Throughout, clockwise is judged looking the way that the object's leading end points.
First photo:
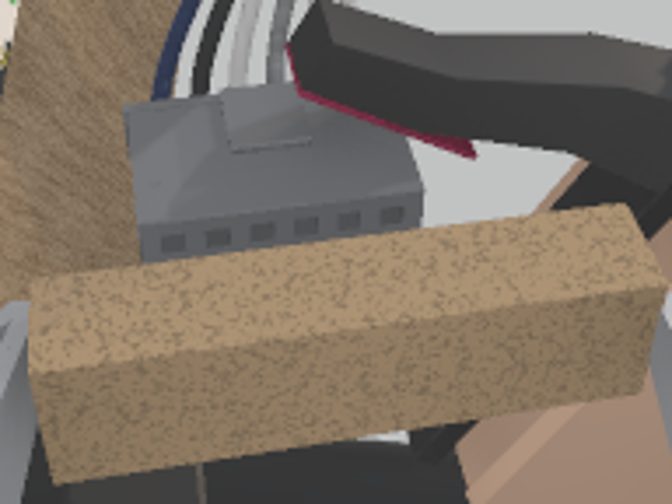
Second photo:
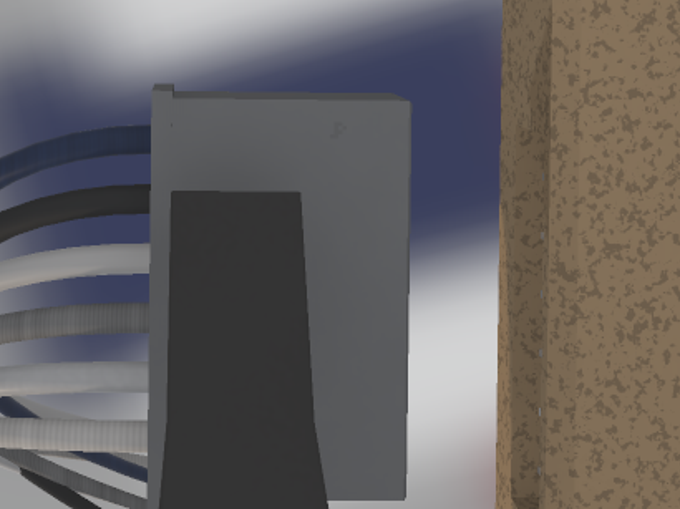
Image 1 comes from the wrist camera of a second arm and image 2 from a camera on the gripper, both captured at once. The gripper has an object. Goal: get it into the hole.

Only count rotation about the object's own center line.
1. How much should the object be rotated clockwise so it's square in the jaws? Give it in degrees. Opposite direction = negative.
-31.3

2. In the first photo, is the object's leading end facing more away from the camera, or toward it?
toward
